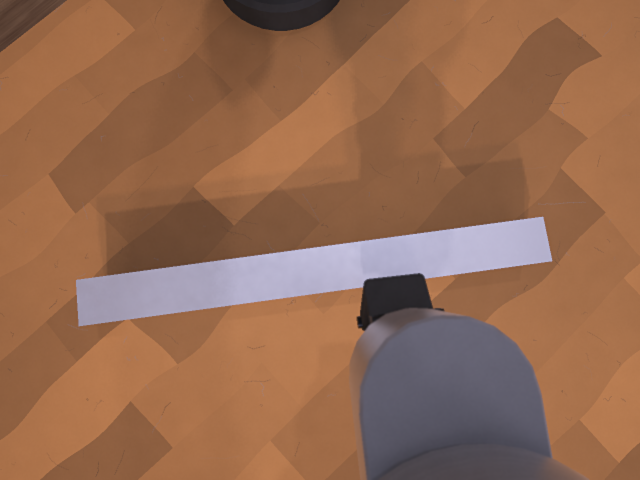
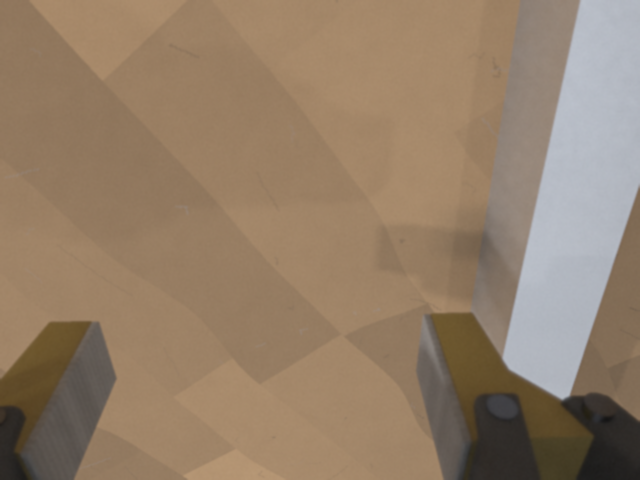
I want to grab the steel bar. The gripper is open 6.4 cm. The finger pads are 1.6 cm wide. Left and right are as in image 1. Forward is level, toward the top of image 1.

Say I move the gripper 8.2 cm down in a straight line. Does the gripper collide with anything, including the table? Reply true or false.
true
